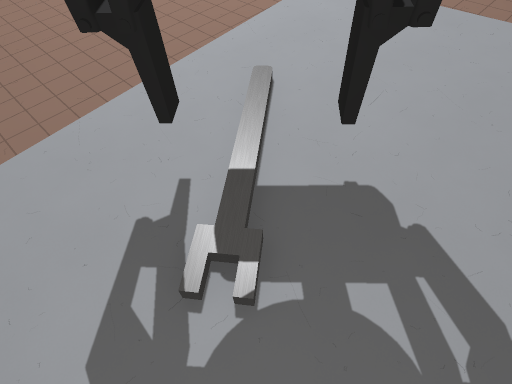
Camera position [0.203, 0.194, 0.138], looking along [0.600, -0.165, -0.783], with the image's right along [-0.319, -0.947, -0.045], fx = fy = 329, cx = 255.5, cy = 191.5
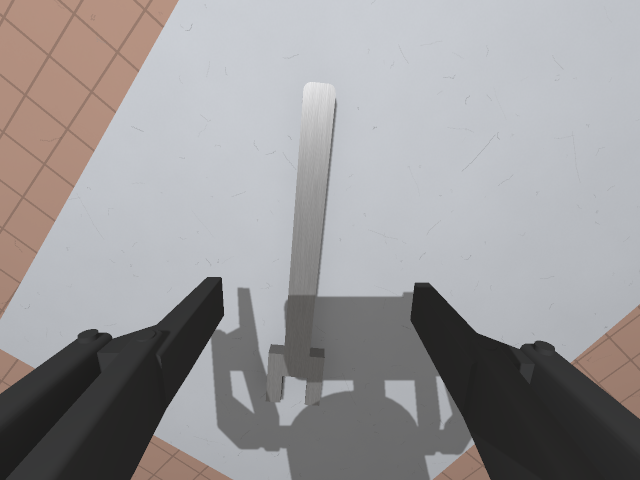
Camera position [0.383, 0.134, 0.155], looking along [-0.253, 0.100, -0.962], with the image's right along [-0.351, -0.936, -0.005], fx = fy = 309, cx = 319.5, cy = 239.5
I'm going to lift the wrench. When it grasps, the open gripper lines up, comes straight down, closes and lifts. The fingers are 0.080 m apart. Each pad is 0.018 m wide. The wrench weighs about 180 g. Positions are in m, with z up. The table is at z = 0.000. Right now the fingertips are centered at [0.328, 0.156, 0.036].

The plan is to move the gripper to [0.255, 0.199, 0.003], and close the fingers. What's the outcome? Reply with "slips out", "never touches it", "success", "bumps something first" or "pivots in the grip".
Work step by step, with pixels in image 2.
Open fingertips: [228, 398] and [361, 402]
Their height above the table: 0.003 m
Way in: clear.
The fingers overlap it by 0.005 m from their tips.
Width at the pads: 0.030 m
Once gripped, the pads press on it head-on.
Weight: about 180 g
Center of mass: [303, 278], 0.075 m horizontally from the middle of where it's gripped
The pads can hold that.
Answer: success

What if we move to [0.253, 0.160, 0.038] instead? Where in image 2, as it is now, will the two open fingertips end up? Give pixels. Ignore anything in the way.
[281, 434] and [447, 438]

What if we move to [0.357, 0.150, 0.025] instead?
[214, 223] and [399, 228]

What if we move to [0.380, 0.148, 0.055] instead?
[159, 176] and [408, 182]

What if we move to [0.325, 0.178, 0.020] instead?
[195, 301] and [361, 305]

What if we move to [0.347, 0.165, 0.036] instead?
[183, 264] and [378, 269]

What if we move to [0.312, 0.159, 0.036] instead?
[232, 330] and [415, 334]
